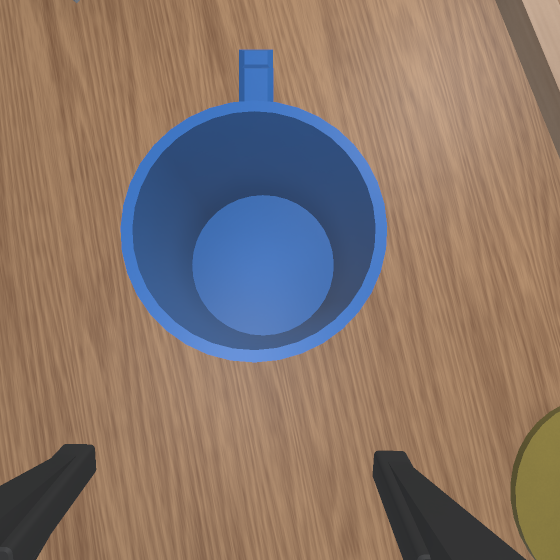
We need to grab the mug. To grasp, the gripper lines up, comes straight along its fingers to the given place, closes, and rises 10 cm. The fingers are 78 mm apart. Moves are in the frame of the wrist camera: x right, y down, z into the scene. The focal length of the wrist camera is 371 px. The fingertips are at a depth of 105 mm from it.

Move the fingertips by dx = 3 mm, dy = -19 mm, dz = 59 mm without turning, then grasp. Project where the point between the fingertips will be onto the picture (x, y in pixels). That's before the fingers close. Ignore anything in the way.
(258, 352)

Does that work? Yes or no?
No
